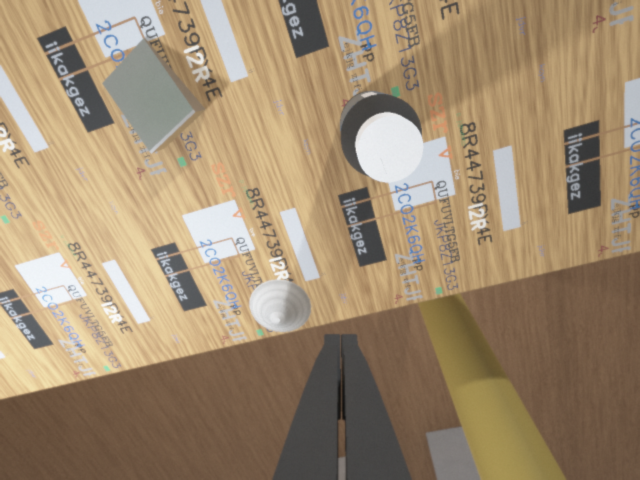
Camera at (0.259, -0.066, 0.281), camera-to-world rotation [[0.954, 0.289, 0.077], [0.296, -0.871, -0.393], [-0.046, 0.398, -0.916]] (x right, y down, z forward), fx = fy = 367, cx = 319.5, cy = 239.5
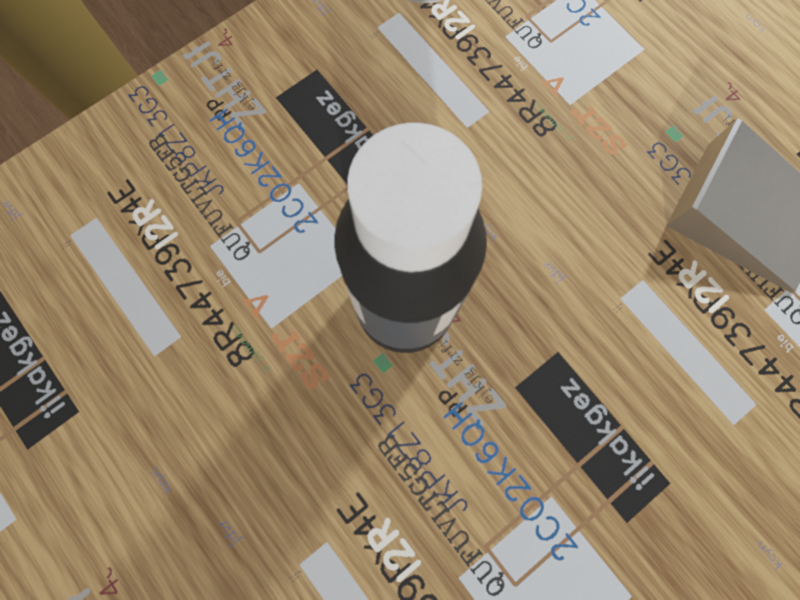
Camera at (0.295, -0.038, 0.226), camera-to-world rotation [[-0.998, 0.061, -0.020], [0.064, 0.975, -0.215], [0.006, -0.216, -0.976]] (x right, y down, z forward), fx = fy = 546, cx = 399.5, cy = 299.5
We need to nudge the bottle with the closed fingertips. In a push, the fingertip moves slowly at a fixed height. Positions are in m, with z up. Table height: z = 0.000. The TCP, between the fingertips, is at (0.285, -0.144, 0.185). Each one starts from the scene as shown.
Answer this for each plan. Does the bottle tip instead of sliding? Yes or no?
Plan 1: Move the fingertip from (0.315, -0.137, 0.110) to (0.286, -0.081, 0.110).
Yes
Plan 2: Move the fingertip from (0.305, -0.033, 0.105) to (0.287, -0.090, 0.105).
Yes
